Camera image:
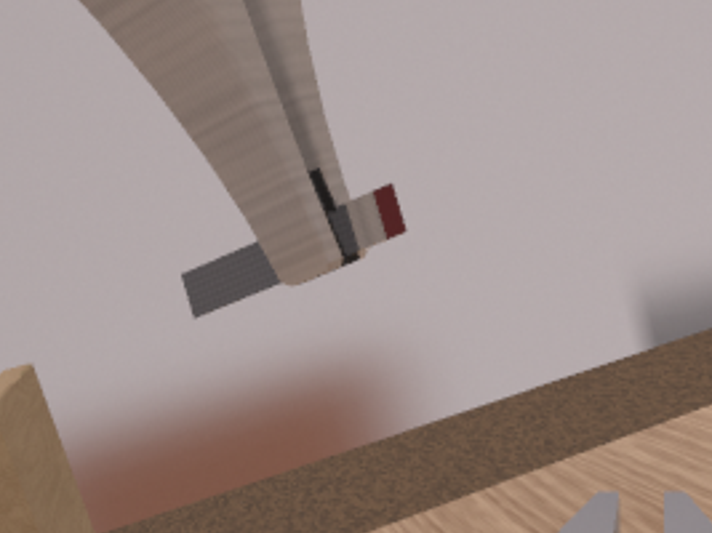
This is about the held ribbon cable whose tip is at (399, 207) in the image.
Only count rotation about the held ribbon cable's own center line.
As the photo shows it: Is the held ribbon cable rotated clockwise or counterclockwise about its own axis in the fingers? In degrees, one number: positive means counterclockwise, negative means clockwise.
-13
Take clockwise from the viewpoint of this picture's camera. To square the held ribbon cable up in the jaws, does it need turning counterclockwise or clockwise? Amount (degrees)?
13° counterclockwise
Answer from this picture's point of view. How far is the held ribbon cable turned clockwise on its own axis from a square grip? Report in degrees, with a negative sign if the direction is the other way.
13
